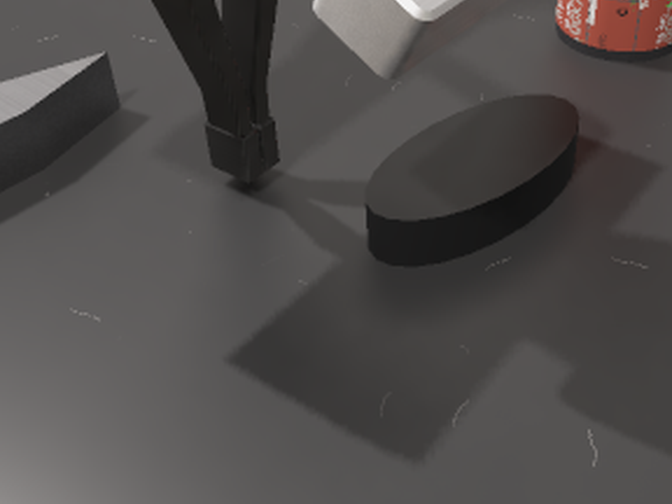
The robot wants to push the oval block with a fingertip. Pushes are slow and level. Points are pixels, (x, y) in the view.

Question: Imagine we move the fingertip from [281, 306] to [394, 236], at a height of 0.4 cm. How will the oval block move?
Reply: It slides along with almost no turn.
